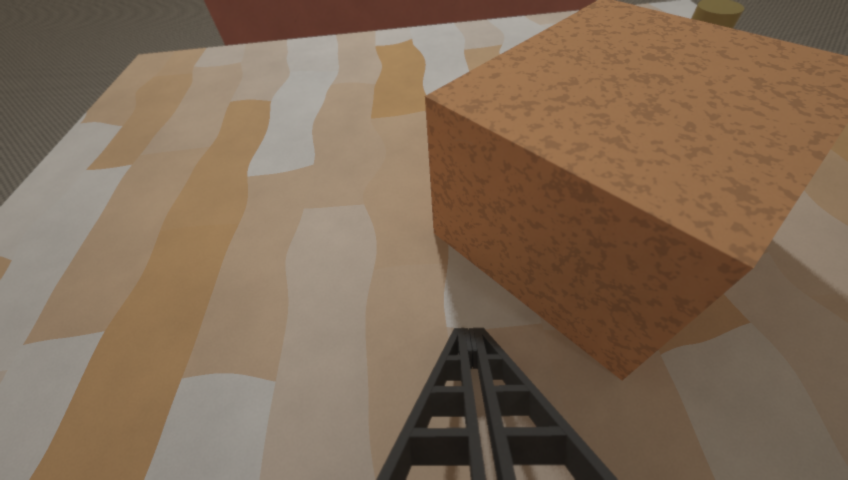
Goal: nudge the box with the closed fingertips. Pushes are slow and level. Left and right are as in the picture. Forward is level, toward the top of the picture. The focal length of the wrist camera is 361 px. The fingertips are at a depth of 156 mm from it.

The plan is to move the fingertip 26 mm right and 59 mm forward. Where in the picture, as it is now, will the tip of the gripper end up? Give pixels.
(510, 229)

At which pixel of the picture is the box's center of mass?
(611, 166)

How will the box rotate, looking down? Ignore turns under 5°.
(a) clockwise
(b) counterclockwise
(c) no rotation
a

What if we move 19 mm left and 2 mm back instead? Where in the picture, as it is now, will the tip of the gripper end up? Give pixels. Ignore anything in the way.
(424, 343)

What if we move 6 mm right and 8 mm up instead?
(485, 328)

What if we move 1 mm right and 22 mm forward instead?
(467, 292)

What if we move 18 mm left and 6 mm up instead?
(427, 332)
